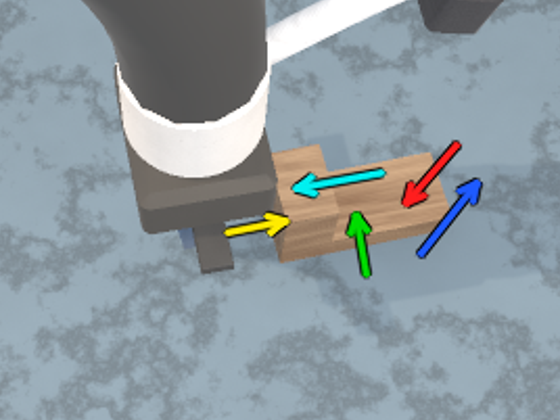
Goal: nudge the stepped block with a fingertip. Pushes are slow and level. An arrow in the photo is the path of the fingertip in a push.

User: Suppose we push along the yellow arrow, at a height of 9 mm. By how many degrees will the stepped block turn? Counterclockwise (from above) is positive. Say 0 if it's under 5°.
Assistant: 0

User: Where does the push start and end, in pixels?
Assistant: From (227, 232) to (285, 221)
